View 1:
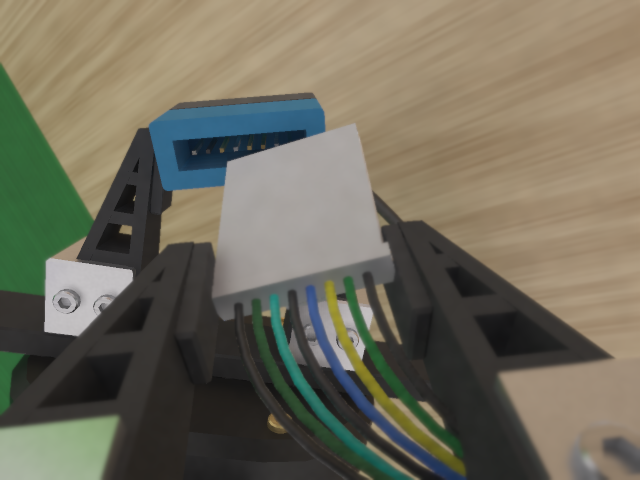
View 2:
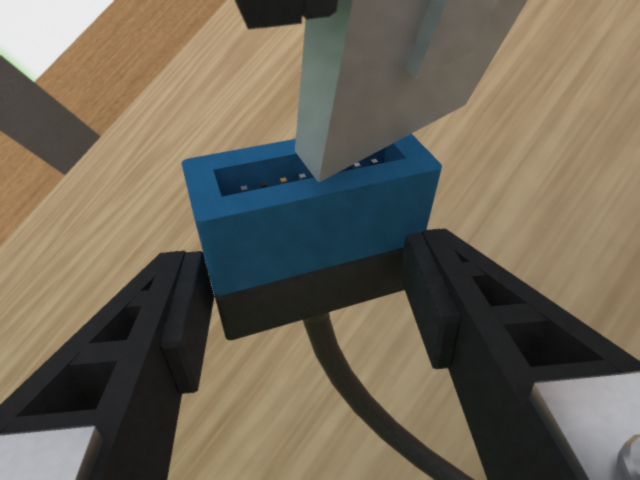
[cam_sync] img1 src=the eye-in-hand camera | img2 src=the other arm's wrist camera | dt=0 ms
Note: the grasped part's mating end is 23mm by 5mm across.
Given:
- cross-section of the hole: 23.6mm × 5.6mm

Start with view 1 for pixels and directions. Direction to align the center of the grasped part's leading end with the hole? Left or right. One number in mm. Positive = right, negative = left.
-9.3
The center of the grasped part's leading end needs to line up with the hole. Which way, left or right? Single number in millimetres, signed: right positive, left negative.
-9.3
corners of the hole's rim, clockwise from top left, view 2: (213,169), (387,136), (406,158), (221,196)
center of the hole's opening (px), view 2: (311,163)
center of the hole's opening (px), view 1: (241,150)
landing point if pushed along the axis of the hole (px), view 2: (380,151)
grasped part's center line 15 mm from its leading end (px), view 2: (422,24)
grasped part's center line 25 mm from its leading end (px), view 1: (299,264)
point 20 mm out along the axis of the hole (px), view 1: (231,185)
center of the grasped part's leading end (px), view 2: (383,128)
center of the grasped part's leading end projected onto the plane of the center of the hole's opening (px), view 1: (293,148)
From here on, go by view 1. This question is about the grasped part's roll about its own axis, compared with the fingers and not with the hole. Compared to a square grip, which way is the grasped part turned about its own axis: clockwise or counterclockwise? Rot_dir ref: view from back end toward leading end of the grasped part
counterclockwise
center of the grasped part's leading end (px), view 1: (294,153)
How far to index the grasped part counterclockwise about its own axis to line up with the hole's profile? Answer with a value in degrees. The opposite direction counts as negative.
-15
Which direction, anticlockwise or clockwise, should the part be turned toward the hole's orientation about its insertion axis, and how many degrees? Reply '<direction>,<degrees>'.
clockwise,15
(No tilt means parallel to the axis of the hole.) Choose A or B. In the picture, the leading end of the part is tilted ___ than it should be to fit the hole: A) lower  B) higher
B
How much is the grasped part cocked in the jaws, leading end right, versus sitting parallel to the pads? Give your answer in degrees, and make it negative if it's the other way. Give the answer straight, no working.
2
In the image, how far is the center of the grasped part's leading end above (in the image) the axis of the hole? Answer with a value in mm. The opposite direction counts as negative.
0.2
